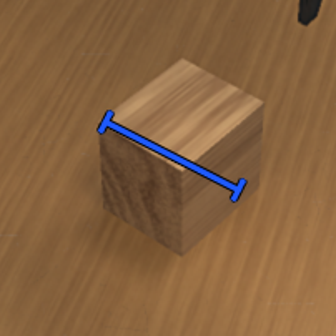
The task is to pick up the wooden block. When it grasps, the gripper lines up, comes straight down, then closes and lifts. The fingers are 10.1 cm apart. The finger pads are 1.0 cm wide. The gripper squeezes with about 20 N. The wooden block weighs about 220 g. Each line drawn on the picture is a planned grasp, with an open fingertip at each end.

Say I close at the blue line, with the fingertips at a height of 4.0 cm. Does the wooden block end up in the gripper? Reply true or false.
true
